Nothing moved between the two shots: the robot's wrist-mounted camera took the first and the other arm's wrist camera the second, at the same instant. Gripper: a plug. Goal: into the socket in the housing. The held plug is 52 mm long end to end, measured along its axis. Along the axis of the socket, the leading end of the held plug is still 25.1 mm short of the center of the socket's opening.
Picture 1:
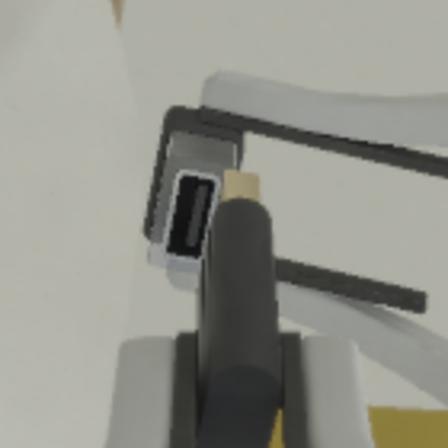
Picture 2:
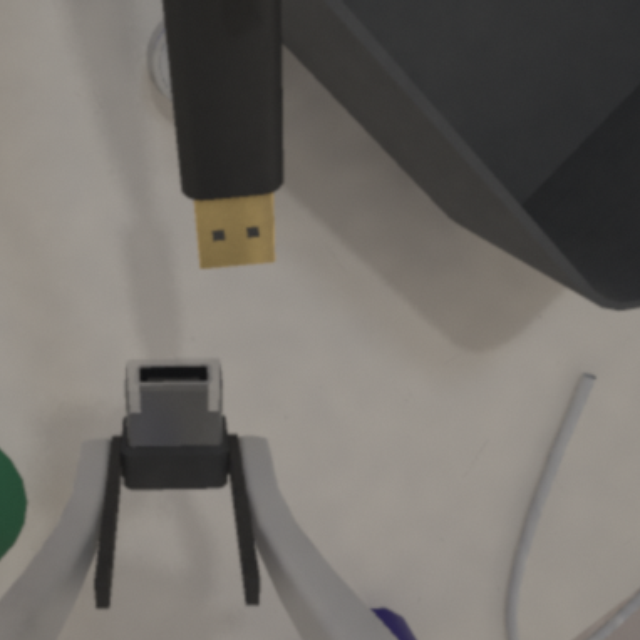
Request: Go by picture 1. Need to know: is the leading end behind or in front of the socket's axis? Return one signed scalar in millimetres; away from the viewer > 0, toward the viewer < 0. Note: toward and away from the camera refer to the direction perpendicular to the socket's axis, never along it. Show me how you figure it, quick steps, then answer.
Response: Picture 1: leading end at (233, 212), socket at (190, 216)
Picture 2: leading end at (236, 260), socket at (173, 374)
Let g be the gap along the axis, d the offset away from picture 1's camera, and s the offset to the right in picture 1
s ≈ 5.9 mm
In picture 1 it looks -1.1 mm out along the axis: 0.33 g + 0.94 d - 0.04 s = -1.1
In picture 2 it looks 18.1 mm out along the axis: 0.82 g - 0.08 d - 0.56 s = 18.1
Solving: g = 25.2 mm, d = -9.7 mm
So: -9.7
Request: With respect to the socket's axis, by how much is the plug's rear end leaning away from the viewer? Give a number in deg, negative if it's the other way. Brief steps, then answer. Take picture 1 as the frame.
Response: Leading end at (233, 212)
50 mm back along its center line: (236, 419)
If it were straight, that would be at (231, 378)
The difference has a component of 42.0 px away from the viewer
At about 9.15 px/mm, that's 42.0 / 9.15 = 4.6 mm
Its rear end leans asin(4.6 / 50) = 5° that way, so its leading end points toward the viewer
So: 5
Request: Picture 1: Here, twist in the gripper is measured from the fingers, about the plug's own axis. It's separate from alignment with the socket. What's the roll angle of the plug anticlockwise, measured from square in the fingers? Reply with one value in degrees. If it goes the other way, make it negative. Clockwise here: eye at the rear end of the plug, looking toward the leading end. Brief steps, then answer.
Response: Across its leading end, its midline runs from (216, 209) to (250, 215)
Square in the fingers, that would run from (216, 212) to (251, 212)
So it's rolled about 12° clockwise
So: -12
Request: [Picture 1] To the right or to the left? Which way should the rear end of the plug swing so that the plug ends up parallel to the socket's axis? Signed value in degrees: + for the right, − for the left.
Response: -1
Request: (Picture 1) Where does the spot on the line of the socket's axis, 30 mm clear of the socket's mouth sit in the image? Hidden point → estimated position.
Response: (183, 292)
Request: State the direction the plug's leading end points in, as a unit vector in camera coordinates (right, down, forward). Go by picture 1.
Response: [-0.05, -0.44, 0.90]
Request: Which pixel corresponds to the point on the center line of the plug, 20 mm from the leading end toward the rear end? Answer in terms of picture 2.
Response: (229, 135)
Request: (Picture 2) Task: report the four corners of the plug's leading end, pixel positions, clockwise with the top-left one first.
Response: (198, 257), (272, 250), (275, 263), (199, 270)
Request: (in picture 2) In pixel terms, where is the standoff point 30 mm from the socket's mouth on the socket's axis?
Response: (171, 221)
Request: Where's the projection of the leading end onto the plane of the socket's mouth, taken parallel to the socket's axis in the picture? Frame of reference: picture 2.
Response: (231, 387)
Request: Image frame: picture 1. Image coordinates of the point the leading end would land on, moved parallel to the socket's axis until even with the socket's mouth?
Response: (234, 157)
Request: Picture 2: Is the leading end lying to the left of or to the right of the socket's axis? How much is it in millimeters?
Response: 10.6 mm right
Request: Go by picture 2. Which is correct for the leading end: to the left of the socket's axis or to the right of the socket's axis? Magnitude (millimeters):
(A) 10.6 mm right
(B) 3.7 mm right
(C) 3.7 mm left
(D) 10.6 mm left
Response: A
